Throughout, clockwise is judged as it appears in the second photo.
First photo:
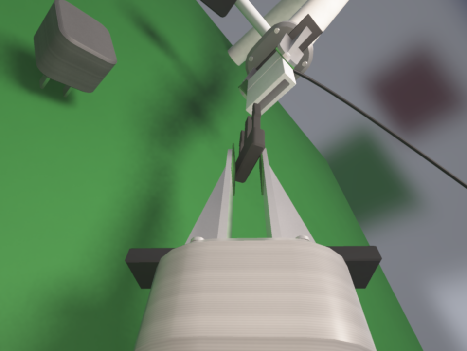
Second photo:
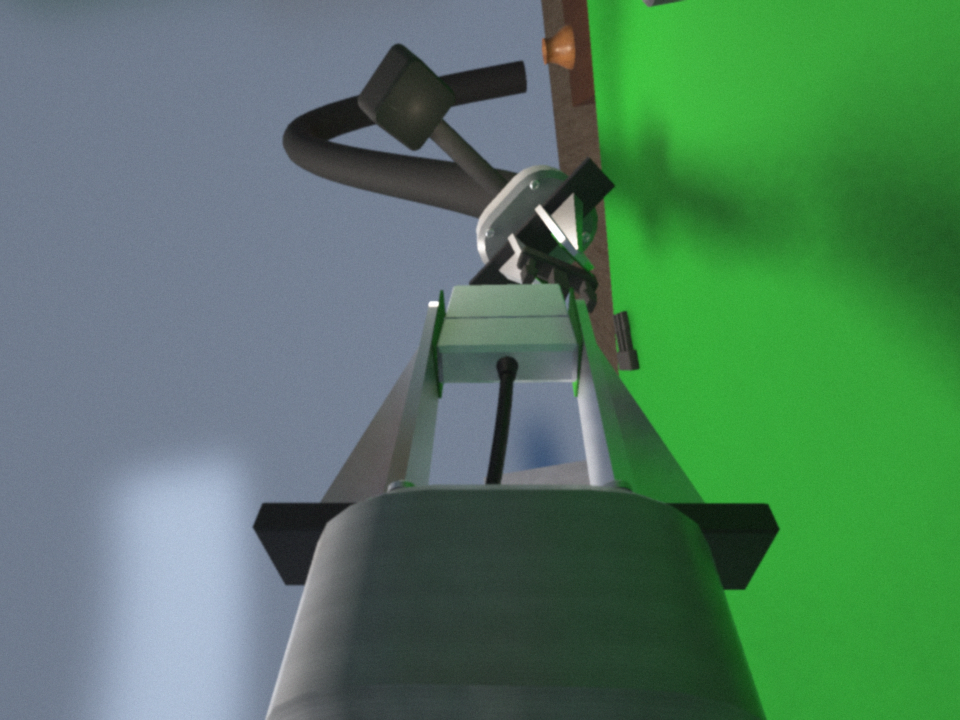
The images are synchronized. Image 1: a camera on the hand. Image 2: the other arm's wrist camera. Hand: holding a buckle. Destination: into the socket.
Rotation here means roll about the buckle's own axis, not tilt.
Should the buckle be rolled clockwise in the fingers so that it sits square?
Yes

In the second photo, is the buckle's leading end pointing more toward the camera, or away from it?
Toward
